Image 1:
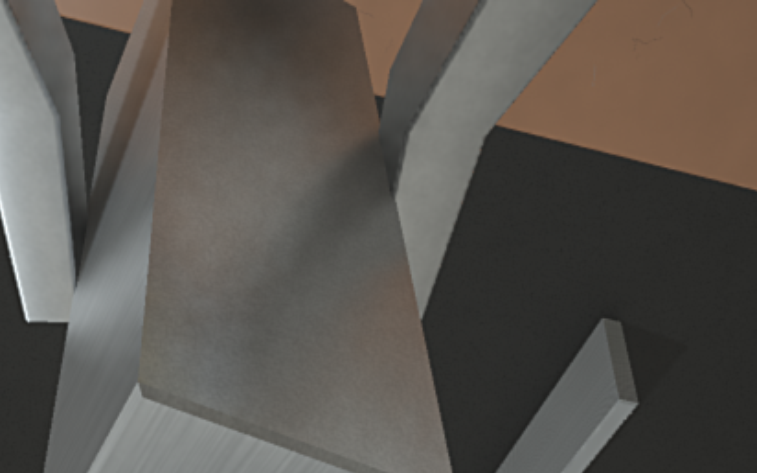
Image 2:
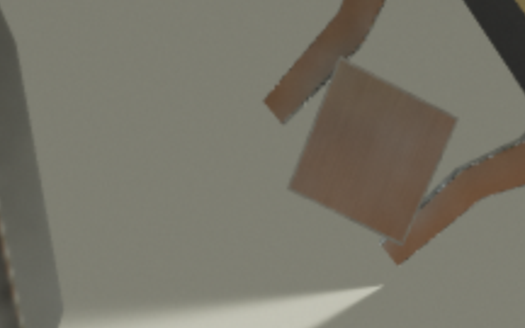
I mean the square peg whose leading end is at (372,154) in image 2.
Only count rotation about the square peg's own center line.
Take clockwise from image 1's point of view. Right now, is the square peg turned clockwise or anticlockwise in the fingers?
Clockwise
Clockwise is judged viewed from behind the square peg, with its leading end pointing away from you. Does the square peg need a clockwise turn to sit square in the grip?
No
